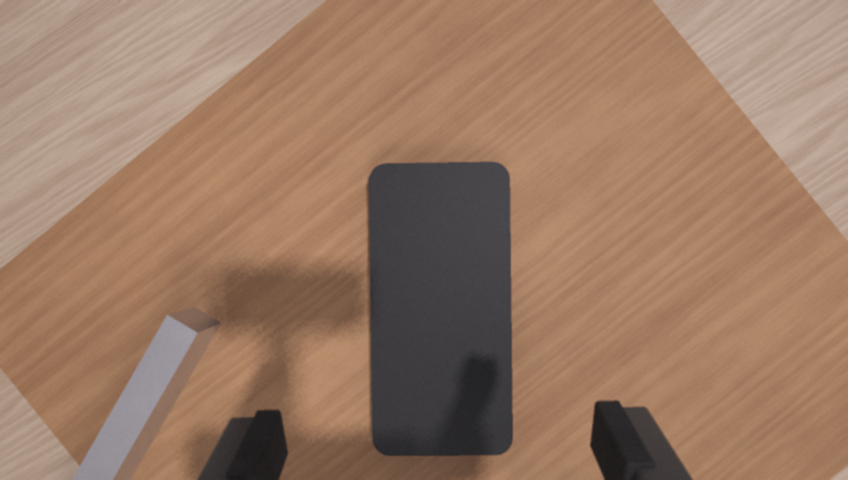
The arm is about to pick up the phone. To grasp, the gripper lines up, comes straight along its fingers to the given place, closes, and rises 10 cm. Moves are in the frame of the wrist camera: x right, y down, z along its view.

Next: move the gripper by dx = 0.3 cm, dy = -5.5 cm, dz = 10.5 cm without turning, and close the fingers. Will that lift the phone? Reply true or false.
false
